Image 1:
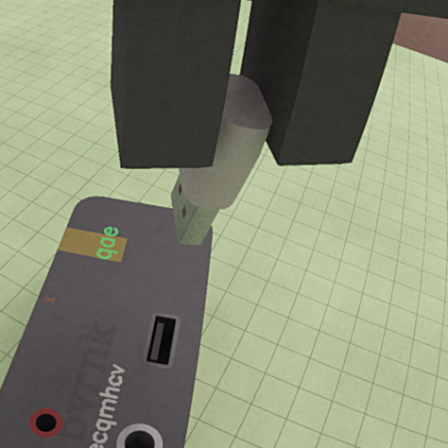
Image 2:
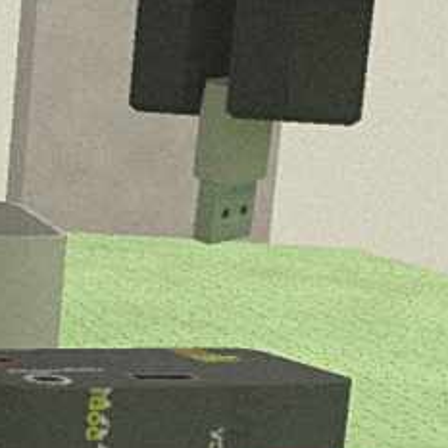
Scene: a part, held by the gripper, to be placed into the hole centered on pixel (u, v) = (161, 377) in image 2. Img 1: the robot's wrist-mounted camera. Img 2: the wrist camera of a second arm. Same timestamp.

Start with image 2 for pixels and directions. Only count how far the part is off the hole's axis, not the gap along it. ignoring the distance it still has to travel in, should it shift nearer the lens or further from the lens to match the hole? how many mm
nearer the lens, 6.5 mm
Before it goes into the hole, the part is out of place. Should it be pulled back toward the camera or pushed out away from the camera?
Pulled back
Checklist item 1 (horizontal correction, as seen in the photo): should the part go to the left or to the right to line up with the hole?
Left
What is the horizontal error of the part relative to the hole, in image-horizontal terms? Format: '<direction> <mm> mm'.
right 8.6 mm
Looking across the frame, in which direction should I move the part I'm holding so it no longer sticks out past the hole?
To the left.
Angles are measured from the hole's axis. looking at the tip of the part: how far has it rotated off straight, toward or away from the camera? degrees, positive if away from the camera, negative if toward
+11°
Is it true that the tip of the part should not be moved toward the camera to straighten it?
No
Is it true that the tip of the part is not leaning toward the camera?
Yes
